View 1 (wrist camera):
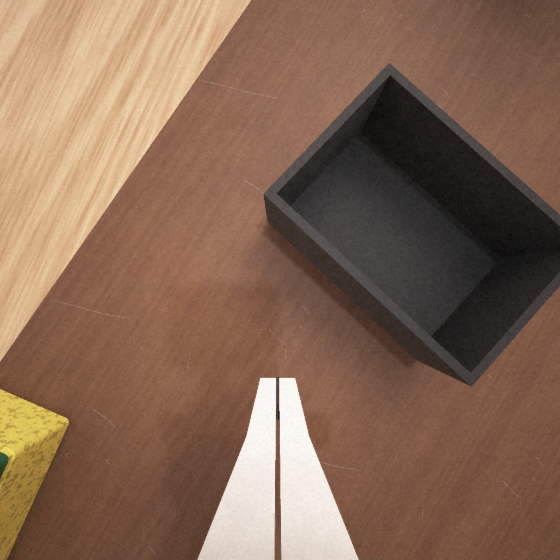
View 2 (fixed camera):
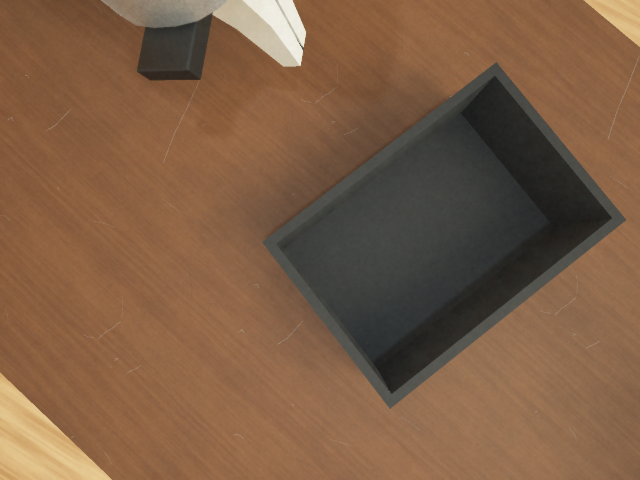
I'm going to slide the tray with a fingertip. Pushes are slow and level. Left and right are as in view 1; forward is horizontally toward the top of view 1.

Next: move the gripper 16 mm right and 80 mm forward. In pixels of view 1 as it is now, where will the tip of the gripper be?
(313, 201)

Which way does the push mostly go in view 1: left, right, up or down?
up

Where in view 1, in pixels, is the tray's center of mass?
(399, 234)

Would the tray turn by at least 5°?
Yes

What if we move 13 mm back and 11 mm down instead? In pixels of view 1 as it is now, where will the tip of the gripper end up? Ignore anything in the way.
(277, 403)

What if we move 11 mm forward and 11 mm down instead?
(277, 353)

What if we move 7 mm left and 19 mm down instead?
(263, 371)

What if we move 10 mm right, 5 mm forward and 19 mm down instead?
(297, 361)
